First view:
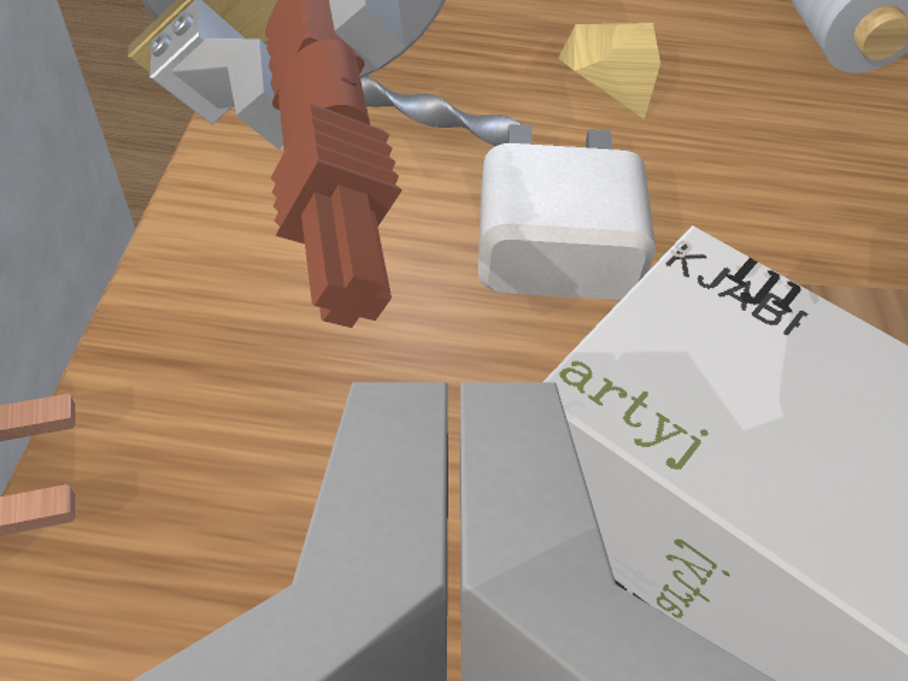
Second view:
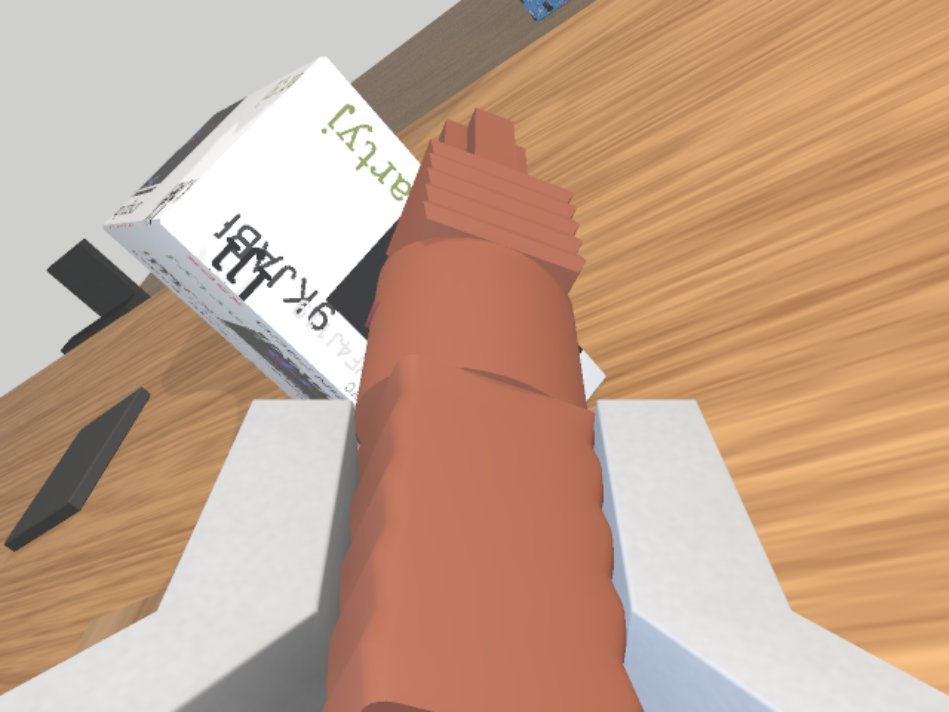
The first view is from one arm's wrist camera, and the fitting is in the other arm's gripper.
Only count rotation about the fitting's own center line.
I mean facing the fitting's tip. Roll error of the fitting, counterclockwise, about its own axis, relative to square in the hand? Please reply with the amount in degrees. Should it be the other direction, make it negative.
22

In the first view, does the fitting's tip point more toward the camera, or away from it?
Toward

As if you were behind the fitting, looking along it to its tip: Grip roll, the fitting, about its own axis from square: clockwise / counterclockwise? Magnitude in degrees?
22° clockwise

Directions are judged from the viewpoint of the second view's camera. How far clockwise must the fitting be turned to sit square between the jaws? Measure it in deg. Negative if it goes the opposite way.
-22
